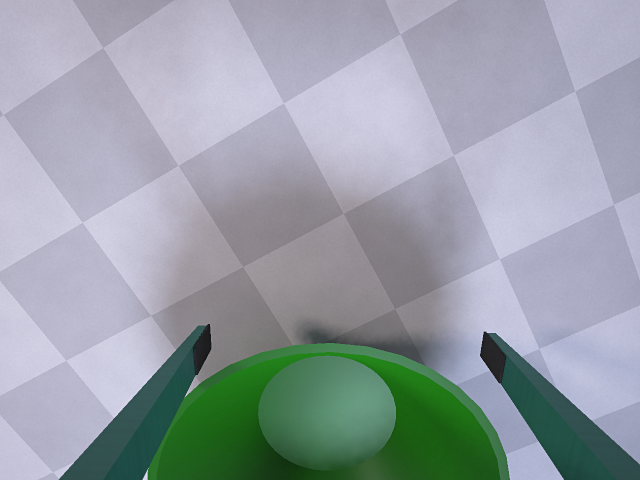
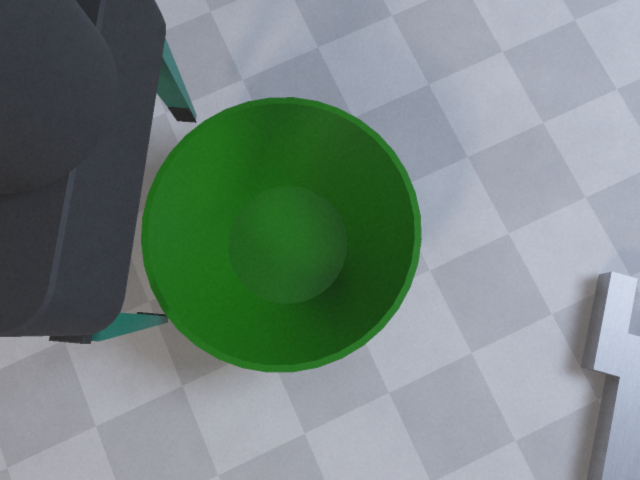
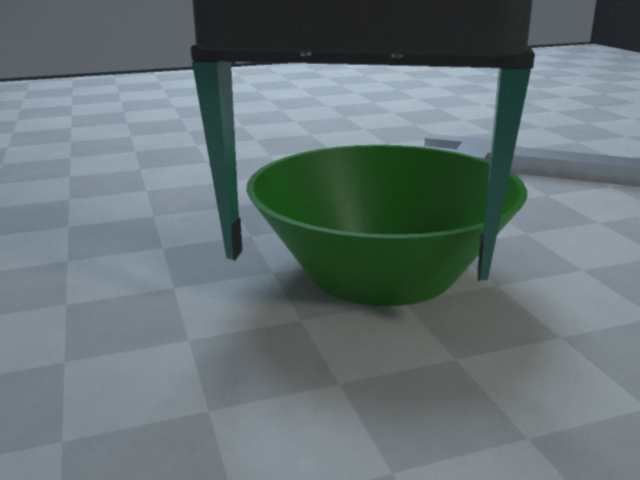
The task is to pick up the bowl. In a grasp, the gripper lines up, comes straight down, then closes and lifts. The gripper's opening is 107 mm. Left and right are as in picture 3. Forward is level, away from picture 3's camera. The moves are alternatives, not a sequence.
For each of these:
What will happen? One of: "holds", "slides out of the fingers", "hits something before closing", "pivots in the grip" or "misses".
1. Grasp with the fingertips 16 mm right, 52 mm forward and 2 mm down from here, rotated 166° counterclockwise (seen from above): hits something before closing
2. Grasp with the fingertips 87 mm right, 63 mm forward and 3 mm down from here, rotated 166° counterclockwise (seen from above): pivots in the grip
